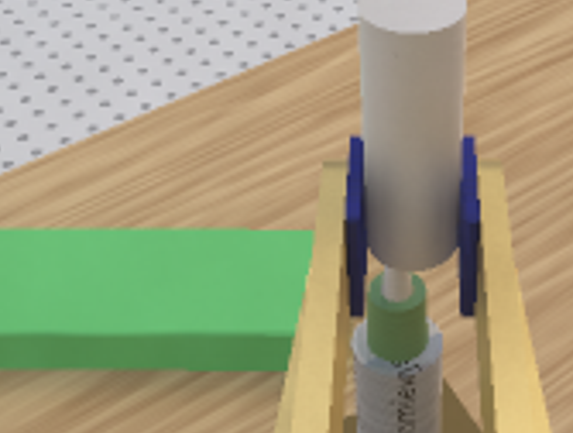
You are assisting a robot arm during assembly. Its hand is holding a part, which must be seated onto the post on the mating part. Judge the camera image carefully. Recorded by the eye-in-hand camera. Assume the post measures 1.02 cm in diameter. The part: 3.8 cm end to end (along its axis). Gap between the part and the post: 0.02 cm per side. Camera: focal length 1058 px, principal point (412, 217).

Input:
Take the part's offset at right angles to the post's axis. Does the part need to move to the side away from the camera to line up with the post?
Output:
Yes

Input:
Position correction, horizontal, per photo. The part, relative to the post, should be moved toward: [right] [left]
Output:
Left

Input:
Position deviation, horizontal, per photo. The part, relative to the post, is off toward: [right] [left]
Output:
Right
